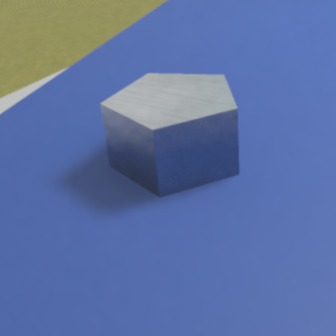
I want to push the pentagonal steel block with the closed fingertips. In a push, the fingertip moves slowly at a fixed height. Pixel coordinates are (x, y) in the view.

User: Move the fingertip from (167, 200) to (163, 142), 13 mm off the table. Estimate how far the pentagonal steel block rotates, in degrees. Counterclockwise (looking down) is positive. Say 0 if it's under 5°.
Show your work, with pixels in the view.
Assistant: In the view, it goes mostly up.
The center of mass is at (175, 128). Projected to the push's height, it's at (175, 137).
The push's line passes left of the center of mass.
Pushing up, left of the center of mass, turns it clockwise.
Answer: -15
